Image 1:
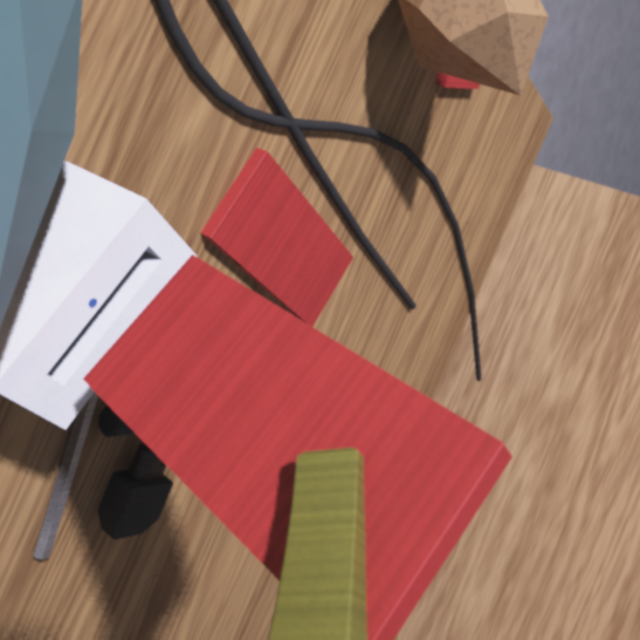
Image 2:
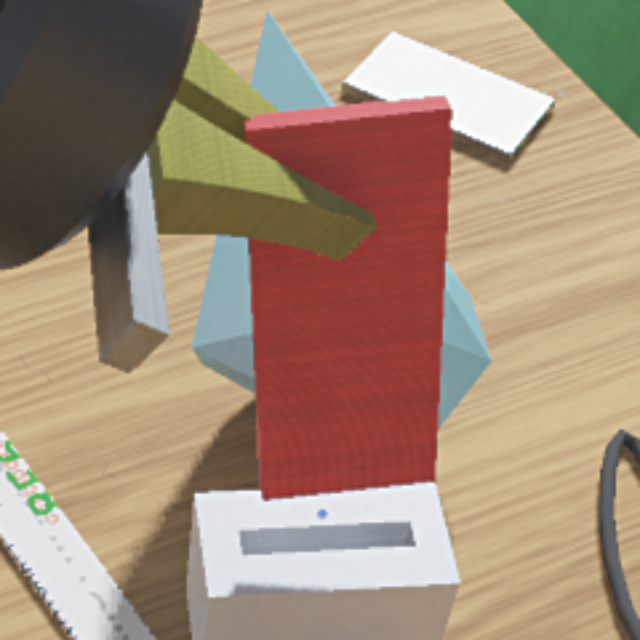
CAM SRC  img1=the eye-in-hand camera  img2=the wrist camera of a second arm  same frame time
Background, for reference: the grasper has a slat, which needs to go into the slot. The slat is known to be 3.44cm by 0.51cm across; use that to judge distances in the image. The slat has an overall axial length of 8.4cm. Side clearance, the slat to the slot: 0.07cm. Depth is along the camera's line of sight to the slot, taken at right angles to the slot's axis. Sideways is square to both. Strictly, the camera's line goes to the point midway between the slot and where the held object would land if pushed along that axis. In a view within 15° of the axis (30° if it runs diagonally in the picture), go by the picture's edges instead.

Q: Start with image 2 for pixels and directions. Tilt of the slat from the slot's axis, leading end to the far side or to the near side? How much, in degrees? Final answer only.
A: Near side, 8.1 degrees

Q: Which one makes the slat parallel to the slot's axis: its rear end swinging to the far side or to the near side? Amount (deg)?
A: Near side, 8.1 degrees

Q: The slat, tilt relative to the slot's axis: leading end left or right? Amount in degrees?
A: Right, 8.3 degrees

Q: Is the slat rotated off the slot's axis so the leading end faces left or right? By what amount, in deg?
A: Right, 8.3 degrees

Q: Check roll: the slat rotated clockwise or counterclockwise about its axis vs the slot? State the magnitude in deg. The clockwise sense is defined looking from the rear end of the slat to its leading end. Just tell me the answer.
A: Clockwise, 0.4 degrees

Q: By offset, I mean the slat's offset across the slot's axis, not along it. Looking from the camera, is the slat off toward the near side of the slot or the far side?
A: Far side

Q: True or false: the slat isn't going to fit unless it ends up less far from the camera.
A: True
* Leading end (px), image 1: (145, 320)
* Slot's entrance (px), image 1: (107, 314)
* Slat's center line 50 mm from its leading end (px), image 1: (288, 433)
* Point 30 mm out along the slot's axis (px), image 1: (196, 370)
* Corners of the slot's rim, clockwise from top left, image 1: (148, 245), (162, 259), (63, 385), (46, 374)
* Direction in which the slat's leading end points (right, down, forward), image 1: [-0.67, -0.29, 0.69]
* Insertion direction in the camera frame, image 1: [-0.79, -0.32, 0.53]
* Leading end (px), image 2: (346, 484)
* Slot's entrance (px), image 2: (327, 537)
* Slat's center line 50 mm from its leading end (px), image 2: (347, 278)
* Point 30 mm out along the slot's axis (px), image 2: (345, 444)
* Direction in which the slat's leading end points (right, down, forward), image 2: [0.07, 0.77, 0.63]
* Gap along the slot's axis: 13 mm
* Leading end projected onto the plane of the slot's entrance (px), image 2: (338, 524)
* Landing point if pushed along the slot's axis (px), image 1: (107, 297)

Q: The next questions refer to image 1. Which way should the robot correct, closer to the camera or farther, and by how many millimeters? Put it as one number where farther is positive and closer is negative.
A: +3 mm

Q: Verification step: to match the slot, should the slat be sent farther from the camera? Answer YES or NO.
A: YES
